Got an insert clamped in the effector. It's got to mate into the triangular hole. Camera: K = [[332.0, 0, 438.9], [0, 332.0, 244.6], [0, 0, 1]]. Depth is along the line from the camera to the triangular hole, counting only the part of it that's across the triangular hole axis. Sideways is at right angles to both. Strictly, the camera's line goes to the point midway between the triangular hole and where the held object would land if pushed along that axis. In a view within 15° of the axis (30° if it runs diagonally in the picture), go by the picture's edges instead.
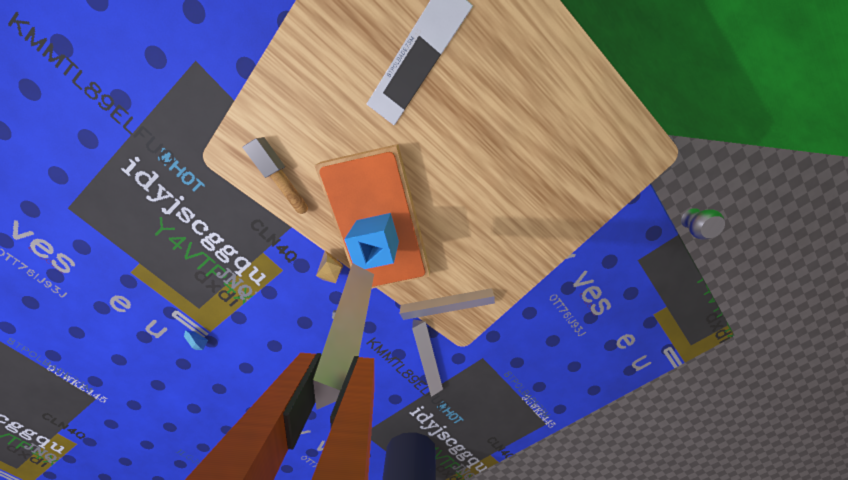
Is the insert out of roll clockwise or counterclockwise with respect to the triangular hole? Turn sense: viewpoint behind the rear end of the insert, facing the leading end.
Clockwise
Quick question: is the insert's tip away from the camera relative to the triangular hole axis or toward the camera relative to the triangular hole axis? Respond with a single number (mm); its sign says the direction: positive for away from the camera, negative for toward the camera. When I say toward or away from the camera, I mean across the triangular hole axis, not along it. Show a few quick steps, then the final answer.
Leading end at (360, 273), triangular hole at (369, 251)
Gap along the axis ≈ 37.8 mm
Pushed straight in, it lands at (369, 250)
Its miss has a component of 1.1 px toward the camera
Scale that way ≈ 1.2 px/mm
Offset = 1.1 / 1.2 = 0.9 mm
Answer: -0.9
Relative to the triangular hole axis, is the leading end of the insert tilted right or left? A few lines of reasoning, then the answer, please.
Leading end at (360, 273)
50 mm back along its center line: (347, 321)
If it were straight, that would be at (340, 319)
The difference has a component of 6.5 px right
At about 1.99 px/mm, that's 6.5 / 1.99 = 3.3 mm
Its rear end leans asin(3.3 / 50) = 4° that way, so its leading end points left
Answer: Left
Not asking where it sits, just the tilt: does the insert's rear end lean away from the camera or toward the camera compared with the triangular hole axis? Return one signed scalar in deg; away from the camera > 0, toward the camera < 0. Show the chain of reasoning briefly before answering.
If it were straight, the insert would be seen about 30° from end-on
It's seen about 30° from end-on
Its rear end leans 30 - 30 = 0°
Answer: 0
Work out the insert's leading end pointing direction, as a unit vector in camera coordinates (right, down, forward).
[-0.08, -0.41, 0.91]
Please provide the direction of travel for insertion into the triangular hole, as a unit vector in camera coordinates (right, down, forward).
[-0.03, -0.39, 0.92]
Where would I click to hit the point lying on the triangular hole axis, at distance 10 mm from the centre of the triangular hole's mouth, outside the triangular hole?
(367, 257)
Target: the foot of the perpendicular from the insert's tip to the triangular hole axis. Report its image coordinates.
(359, 275)
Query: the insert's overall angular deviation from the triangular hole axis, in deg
4
